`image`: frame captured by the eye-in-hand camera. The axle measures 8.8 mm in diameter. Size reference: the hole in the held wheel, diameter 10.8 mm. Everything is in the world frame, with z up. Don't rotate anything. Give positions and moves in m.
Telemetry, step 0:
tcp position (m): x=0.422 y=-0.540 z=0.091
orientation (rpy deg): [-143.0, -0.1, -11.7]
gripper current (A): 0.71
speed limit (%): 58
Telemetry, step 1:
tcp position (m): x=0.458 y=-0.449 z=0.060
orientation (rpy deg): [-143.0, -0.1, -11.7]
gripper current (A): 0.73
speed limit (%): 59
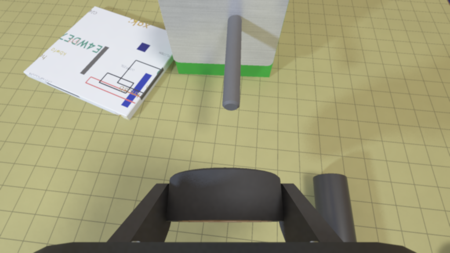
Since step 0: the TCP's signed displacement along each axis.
x=0.036 y=0.091 z=-0.031
